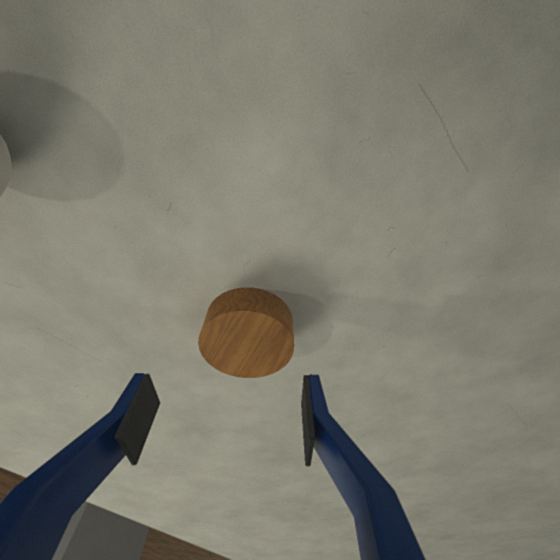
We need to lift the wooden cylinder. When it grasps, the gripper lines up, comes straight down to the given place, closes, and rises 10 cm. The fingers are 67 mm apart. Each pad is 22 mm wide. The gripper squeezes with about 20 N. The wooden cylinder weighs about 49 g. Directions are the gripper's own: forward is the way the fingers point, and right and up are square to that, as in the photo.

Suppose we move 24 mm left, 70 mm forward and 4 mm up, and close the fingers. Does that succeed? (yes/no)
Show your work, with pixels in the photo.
Open fingertips: [157, 290] and [259, 291]
Their height above the table: 8 mm
Way in: a finger hits the wooden cylinder at [259, 320].
Answer: no

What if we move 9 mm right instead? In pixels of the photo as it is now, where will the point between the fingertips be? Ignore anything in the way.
[248, 389]
